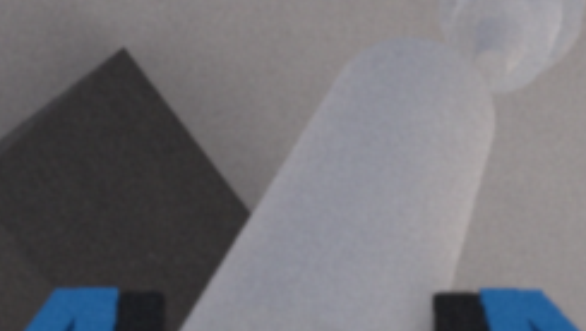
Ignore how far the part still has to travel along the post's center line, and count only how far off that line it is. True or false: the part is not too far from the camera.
False

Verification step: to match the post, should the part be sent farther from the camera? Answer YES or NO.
NO

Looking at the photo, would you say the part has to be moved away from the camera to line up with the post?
No

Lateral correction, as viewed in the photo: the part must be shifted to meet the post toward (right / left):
Right
